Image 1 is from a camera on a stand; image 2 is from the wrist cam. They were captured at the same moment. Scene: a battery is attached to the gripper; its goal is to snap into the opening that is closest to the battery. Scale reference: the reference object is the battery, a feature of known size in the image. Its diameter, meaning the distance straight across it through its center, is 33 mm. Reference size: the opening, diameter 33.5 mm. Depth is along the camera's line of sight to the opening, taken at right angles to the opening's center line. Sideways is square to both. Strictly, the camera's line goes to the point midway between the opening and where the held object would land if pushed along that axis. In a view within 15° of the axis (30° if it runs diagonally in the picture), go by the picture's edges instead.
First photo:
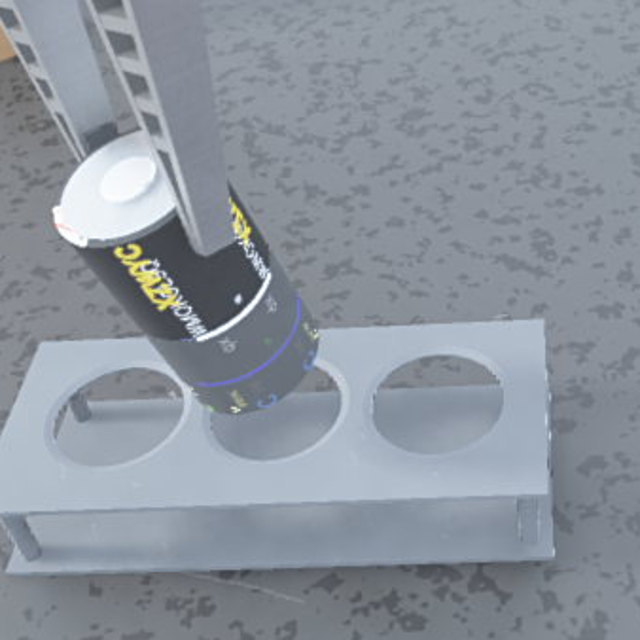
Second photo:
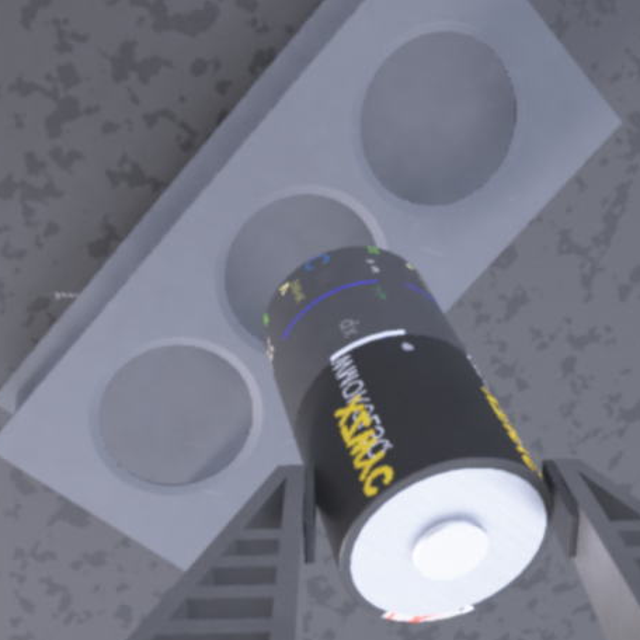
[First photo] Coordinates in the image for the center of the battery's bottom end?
(253, 356)
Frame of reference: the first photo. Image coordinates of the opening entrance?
(275, 406)
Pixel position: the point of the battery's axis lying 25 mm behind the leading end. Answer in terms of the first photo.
(208, 291)
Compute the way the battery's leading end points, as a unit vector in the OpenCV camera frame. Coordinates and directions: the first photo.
[0.26, 0.62, 0.74]
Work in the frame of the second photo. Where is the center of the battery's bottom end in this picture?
(347, 323)
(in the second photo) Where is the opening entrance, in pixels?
(304, 276)
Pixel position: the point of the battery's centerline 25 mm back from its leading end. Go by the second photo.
(382, 401)
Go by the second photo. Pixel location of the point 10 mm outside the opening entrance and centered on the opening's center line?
(315, 290)
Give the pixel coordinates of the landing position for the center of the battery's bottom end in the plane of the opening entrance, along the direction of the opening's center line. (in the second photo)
(318, 288)
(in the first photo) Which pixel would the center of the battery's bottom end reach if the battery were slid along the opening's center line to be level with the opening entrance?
(273, 419)
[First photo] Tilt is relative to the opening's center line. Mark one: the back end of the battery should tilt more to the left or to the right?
right
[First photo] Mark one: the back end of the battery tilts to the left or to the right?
left
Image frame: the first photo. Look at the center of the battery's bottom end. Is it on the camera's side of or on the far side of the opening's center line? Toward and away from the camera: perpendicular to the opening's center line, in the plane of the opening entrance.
Camera's side
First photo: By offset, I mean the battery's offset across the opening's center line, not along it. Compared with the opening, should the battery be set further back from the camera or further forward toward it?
Further back
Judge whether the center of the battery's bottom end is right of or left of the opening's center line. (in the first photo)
Left
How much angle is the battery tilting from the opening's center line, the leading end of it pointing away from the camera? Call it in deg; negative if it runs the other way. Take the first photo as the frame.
4
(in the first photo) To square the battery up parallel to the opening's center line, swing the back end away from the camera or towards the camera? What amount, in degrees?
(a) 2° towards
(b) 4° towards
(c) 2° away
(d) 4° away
d
